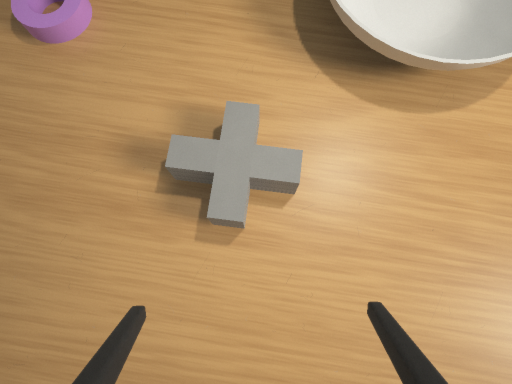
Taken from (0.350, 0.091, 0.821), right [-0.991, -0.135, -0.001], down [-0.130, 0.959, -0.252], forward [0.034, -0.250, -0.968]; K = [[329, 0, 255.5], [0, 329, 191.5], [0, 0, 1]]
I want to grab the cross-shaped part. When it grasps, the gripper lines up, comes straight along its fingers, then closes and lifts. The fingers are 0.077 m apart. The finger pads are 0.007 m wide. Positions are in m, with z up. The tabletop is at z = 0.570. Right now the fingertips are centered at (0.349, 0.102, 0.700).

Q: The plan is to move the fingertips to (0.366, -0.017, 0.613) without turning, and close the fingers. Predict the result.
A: The fingers miss it, and close on air.
